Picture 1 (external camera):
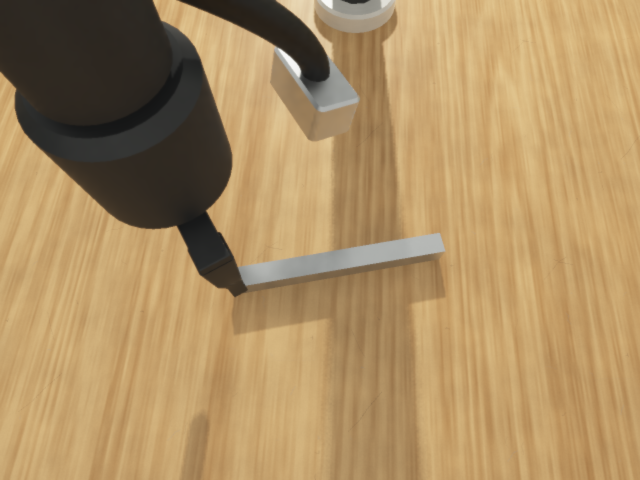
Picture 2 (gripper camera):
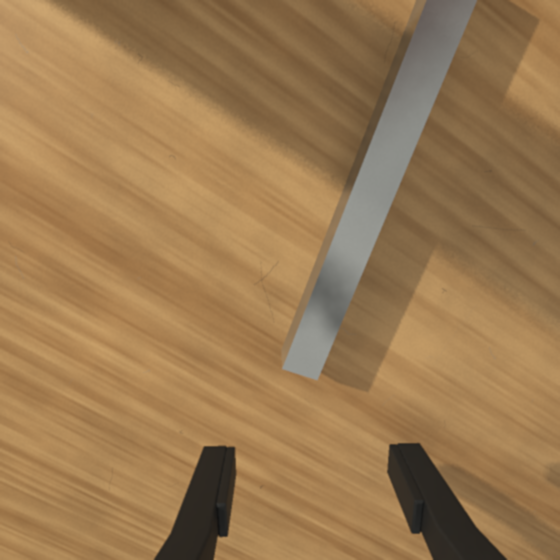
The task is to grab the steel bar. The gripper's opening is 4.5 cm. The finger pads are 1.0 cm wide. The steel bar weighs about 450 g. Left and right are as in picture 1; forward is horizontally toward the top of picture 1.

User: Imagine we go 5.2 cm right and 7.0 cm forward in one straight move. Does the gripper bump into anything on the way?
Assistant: No
